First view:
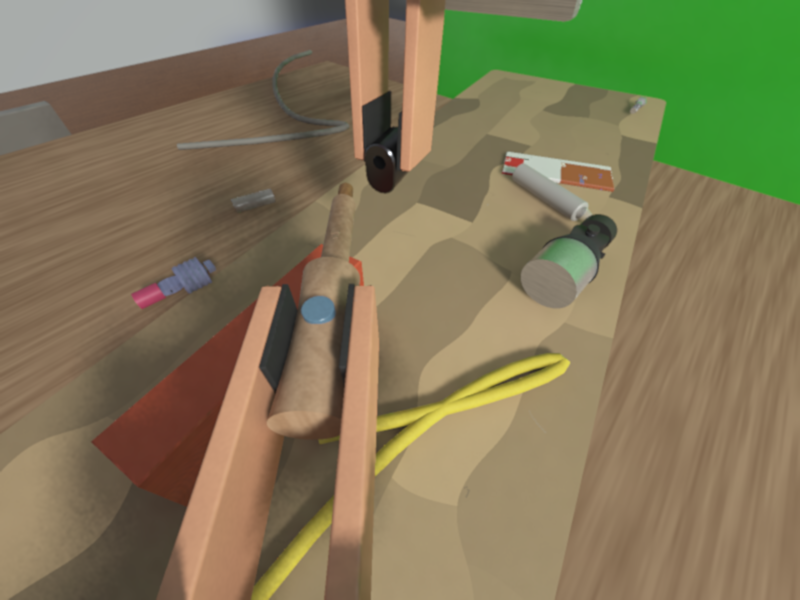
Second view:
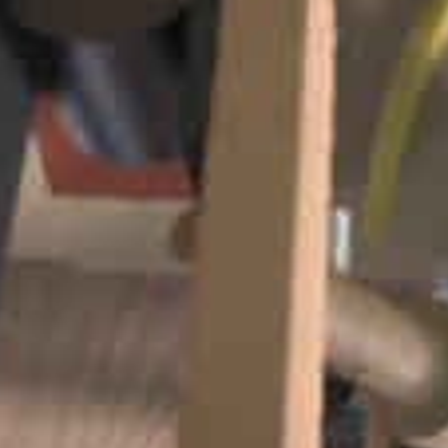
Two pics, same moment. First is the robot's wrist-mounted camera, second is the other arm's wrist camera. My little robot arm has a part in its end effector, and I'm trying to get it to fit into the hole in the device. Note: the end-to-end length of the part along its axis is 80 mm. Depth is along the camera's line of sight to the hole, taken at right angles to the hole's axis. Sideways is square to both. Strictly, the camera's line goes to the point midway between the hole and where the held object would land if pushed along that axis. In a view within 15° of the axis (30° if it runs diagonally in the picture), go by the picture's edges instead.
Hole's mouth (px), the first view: (379,162)
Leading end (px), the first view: (346,188)
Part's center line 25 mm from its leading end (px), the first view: (338,236)
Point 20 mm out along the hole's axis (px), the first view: (353,188)
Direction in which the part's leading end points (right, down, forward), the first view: [-0.01, -0.76, 0.65]
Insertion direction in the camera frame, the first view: [0.43, -0.69, 0.58]
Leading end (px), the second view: (193,232)
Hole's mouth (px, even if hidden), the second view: (154,73)
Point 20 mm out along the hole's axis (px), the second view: (192,189)
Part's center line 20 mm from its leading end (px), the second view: (314,305)
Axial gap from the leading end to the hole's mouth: 2.39 cm
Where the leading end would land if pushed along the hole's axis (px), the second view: (148,102)
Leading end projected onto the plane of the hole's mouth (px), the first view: (378,157)
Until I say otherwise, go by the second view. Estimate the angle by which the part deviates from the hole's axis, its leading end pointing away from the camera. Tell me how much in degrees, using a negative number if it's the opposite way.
11
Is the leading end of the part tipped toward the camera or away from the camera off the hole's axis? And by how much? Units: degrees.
11 degrees away
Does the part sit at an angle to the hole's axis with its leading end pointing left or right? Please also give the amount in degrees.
24 degrees left
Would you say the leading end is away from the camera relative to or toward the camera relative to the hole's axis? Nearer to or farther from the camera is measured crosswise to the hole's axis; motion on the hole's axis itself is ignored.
Toward
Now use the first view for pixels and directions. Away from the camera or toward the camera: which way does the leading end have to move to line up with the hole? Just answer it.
Away
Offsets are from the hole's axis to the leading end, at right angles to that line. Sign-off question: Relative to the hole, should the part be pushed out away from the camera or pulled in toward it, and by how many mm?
Out away from the camera, 1.4 mm
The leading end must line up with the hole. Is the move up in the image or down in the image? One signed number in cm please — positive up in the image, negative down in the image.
-0.16
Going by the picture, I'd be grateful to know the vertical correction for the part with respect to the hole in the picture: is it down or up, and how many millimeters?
Down, 1.6 mm
